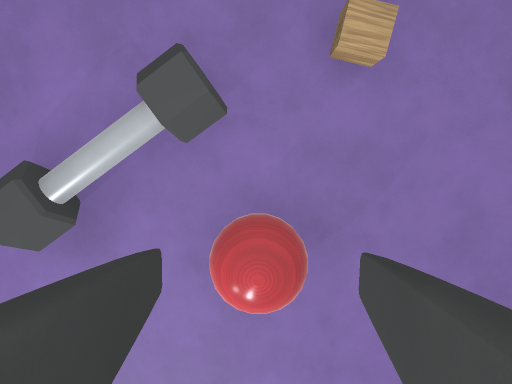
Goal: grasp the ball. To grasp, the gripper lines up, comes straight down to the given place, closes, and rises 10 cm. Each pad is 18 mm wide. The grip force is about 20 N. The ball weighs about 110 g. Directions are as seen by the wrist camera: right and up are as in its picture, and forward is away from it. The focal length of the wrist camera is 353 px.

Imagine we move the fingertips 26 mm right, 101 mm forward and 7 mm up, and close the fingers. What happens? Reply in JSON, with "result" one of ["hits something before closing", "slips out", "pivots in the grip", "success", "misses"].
{"result": "hits something before closing"}

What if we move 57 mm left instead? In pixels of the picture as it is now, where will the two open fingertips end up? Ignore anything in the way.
(25, 269) and (221, 273)

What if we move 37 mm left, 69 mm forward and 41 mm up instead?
(132, 178) and (265, 180)

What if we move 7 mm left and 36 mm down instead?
(144, 355) and (341, 360)

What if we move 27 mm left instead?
(96, 269) and (292, 273)

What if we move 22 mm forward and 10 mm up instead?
(174, 238) and (345, 241)

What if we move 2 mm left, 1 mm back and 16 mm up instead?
(156, 232) and (354, 236)

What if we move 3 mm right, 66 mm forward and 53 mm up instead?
(196, 158) and (332, 160)
